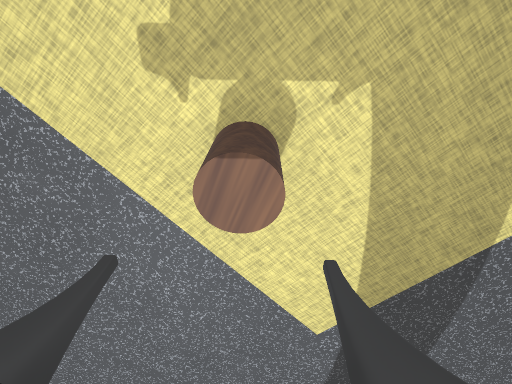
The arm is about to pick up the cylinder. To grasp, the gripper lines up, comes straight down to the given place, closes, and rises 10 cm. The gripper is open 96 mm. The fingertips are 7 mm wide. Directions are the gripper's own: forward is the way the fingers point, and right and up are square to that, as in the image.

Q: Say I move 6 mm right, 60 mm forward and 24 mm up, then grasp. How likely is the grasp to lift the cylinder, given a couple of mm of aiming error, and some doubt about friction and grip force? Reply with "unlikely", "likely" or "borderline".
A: borderline

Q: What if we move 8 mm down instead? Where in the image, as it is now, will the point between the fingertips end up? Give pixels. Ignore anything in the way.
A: (220, 274)

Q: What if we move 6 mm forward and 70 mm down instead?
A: (227, 342)
